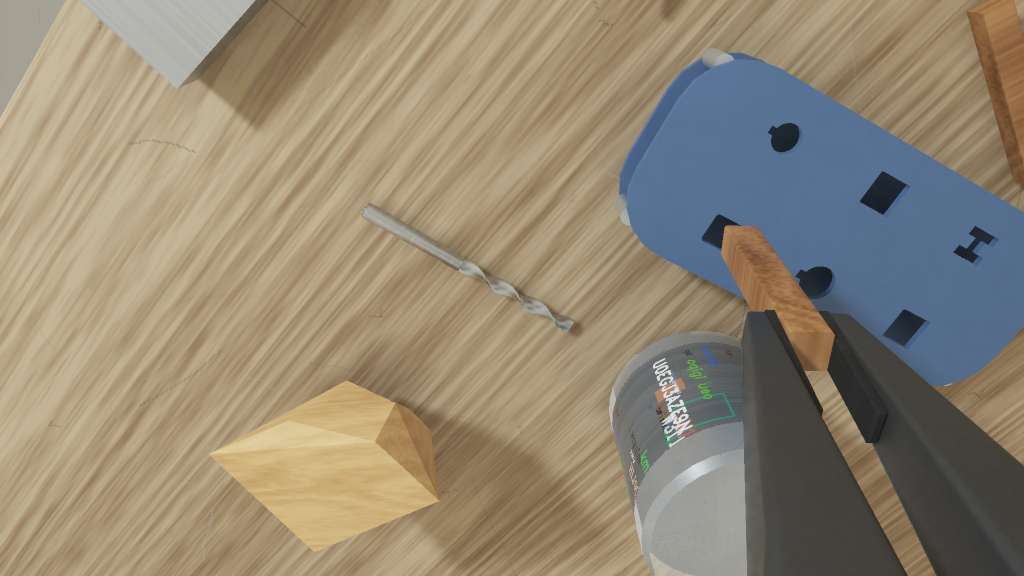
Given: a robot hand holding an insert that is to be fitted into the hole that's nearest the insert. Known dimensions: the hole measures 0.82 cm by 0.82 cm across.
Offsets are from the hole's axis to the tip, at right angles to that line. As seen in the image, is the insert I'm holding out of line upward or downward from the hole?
upward
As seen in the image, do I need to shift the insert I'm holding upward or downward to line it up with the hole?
downward
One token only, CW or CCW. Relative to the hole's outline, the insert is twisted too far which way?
CCW
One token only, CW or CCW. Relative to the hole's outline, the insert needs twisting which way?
CW
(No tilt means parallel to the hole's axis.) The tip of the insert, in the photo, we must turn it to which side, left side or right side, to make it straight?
left
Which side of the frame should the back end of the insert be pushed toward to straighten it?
Right
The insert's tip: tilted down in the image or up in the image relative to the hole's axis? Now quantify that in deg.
0°
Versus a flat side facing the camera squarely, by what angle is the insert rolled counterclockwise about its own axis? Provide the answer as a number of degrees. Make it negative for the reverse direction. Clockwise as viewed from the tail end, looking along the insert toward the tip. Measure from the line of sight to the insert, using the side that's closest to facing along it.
-36
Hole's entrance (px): (722, 233)
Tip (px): (739, 241)
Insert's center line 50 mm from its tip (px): (808, 350)
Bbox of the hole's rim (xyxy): [700, 213, 743, 252]
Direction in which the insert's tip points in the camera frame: [0.04, -0.43, 0.90]
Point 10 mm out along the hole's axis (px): (733, 247)
